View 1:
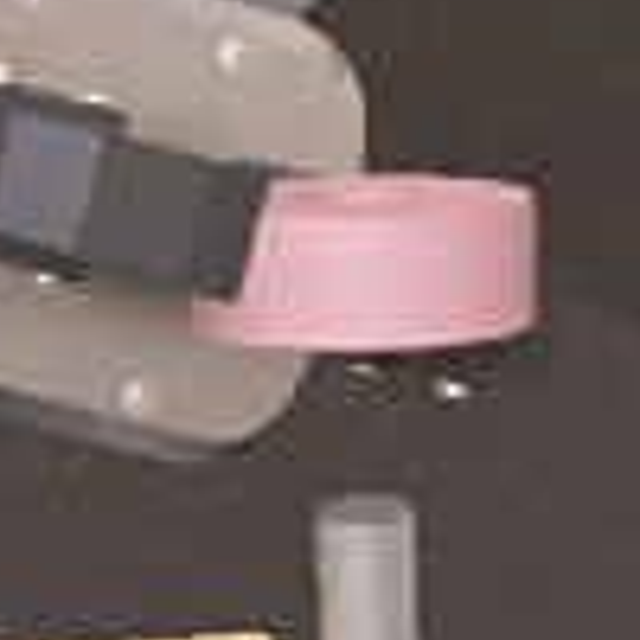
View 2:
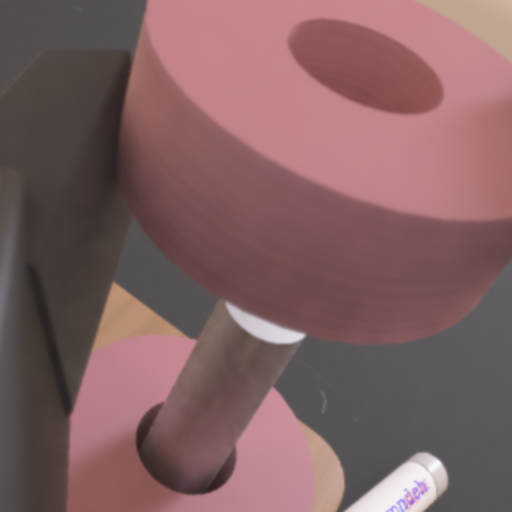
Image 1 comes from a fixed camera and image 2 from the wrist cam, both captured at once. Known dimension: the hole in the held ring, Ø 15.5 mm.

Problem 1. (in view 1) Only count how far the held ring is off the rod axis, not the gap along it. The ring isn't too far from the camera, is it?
Yes, it is.
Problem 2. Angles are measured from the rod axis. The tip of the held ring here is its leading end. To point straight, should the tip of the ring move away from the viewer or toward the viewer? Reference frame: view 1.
away
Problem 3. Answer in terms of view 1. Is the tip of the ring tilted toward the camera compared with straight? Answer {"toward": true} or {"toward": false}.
{"toward": true}
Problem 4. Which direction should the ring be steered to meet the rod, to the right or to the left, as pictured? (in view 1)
It should be steered to the left.
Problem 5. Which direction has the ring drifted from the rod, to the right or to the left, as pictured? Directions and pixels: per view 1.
It has drifted to the right.
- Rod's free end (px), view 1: [364, 510]
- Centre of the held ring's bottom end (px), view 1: [363, 324]
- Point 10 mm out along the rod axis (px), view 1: [361, 430]
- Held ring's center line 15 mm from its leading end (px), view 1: [360, 198]
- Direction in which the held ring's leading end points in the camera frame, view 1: [0.01, 0.96, 0.27]
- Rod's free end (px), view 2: [267, 306]
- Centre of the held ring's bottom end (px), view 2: [311, 183]
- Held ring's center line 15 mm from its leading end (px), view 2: [366, 64]
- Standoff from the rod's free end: 21.3 mm
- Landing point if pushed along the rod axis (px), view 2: [235, 319]
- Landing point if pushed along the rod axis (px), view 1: [370, 495]
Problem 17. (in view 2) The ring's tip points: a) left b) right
b
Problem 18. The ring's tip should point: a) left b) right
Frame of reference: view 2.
a
